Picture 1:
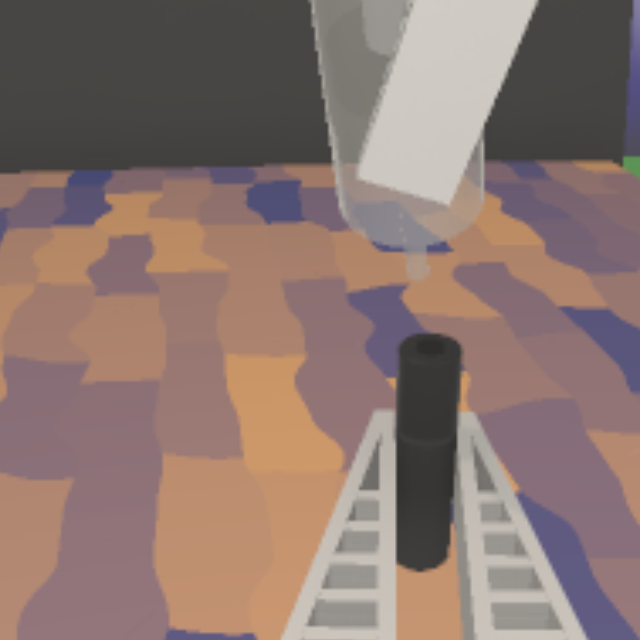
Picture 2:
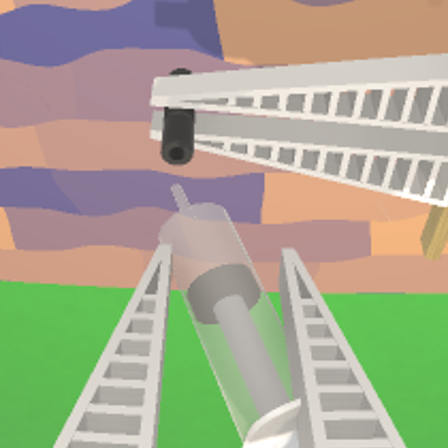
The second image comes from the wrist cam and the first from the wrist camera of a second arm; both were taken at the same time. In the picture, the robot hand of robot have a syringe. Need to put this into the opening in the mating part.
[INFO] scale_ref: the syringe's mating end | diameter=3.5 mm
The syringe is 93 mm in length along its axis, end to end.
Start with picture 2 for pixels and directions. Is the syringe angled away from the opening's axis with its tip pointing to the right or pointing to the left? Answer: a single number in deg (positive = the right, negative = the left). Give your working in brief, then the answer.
Tip at (175,187)
50 mm back along its center line: (242,336)
If it were straight, that would be at (166,333)
The difference has a component of 77.5 px to the right
At about 4.28 px/mm, that's 77.5 / 4.28 = 18.1 mm
Its rear end leans asin(18.1 / 50) = 21° that way, so its tip points to the left
So: -21
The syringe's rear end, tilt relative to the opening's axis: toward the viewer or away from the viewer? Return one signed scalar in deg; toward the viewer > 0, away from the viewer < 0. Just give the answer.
-6
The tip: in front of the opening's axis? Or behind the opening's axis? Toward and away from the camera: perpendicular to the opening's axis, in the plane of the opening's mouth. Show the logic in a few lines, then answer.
Picture 2: tip at (175,187), opening at (176,153)
Picture 1: tip at (417,274), opening at (430,347)
Let g be the gap along the axis, d the offset away from picture 2's camera, and s the offset to the right in picture 2
s ≈ 0.3 mm
In picture 2 it looks 9.3 mm out along the axis: 0.64 g + 0.77 d = 9.3
In picture 1 it looks 10.2 mm out along the axis: 0.88 g - 0.02 d - 0.48 s = 10.2
Solving: g = 11.8 mm, d = 2.3 mm
So: behind
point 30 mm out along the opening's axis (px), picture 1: (439,151)
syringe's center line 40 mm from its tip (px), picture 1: (398,39)
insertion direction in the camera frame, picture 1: [-0.01, 0.91, 0.41]
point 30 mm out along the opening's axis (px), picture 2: (172,228)
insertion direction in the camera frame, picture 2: [0.05, -0.63, 0.78]
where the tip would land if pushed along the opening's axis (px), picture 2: (177,160)
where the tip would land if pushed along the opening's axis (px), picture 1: (414,347)
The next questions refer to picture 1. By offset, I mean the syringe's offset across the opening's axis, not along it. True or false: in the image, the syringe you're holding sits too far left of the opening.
True
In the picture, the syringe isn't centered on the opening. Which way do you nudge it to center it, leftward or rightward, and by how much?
Rightward, 2.3 mm
